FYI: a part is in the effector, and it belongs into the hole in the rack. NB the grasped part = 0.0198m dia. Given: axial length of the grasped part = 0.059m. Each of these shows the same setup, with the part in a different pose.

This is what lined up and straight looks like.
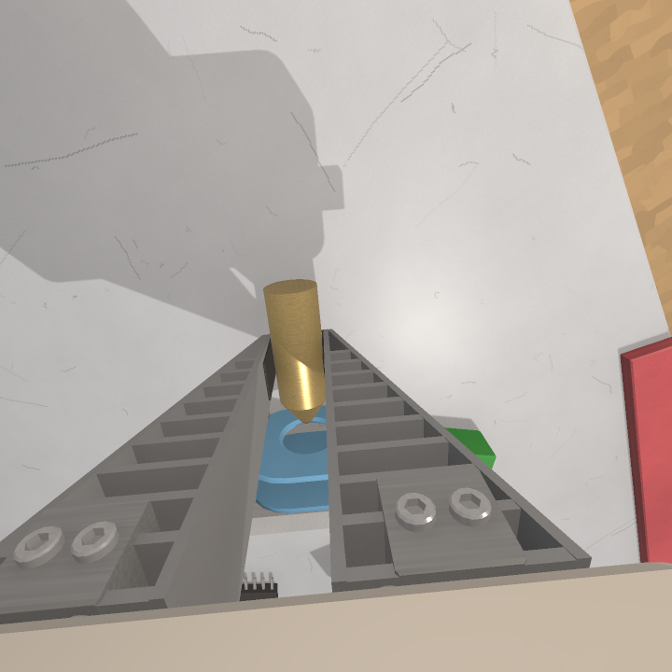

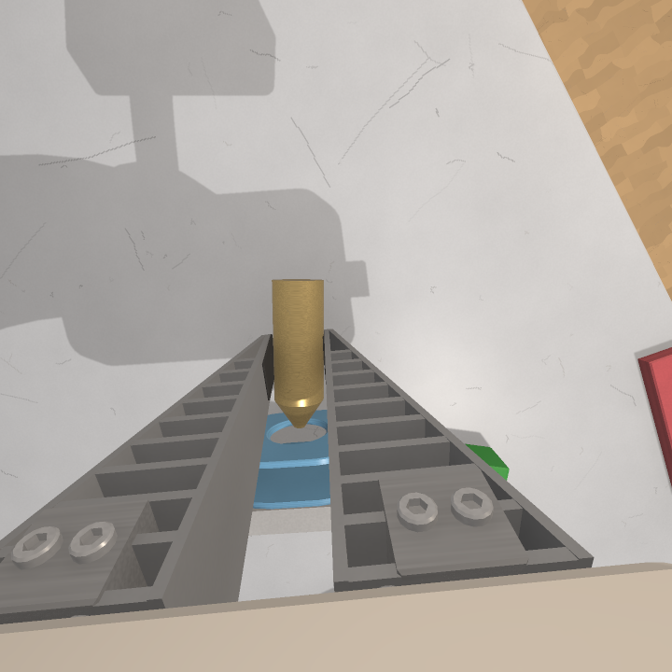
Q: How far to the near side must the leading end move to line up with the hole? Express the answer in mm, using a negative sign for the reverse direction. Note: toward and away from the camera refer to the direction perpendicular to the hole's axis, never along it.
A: 2
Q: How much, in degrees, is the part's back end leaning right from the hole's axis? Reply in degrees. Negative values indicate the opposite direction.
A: 4
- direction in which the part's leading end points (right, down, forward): [-0.01, 0.99, 0.17]
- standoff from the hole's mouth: 1 mm
